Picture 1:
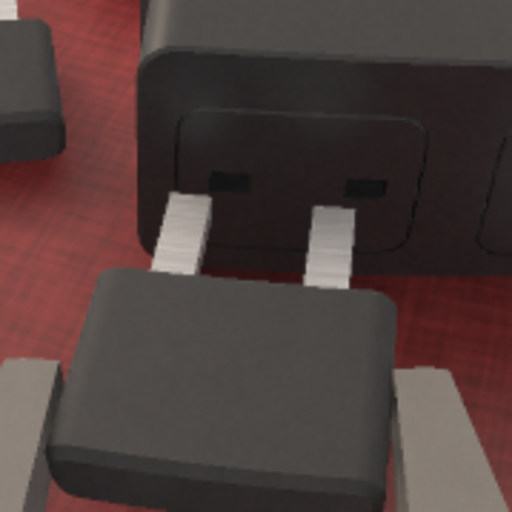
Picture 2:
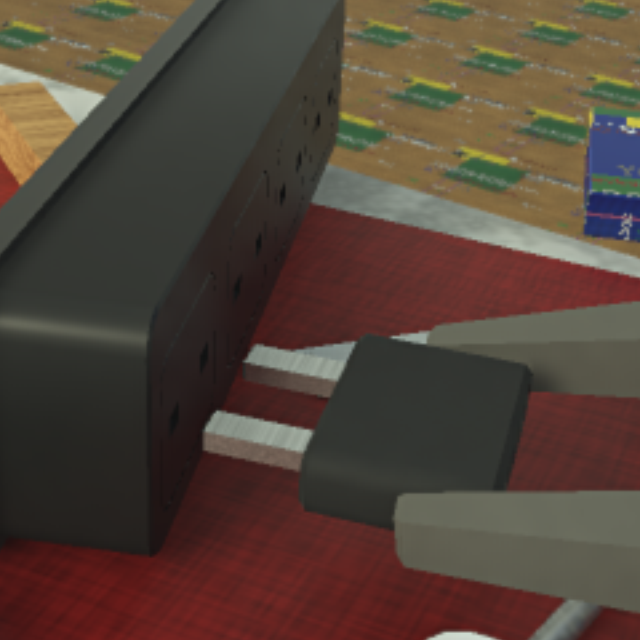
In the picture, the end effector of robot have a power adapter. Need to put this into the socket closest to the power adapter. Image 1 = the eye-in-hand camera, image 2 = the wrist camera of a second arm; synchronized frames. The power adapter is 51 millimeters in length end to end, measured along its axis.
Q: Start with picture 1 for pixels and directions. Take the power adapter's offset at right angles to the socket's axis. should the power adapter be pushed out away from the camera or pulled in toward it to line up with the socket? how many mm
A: pushed out away from the camera, 3.5 mm

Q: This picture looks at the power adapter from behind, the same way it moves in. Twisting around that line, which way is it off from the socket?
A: Counterclockwise.

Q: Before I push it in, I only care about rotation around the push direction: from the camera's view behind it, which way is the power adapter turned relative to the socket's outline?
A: Counterclockwise

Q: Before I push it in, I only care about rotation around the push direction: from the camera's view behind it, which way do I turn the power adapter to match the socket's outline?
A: Clockwise

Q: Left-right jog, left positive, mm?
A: -5.5 mm

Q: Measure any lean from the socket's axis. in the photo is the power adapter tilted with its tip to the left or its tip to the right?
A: right

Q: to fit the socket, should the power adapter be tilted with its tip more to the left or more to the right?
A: left
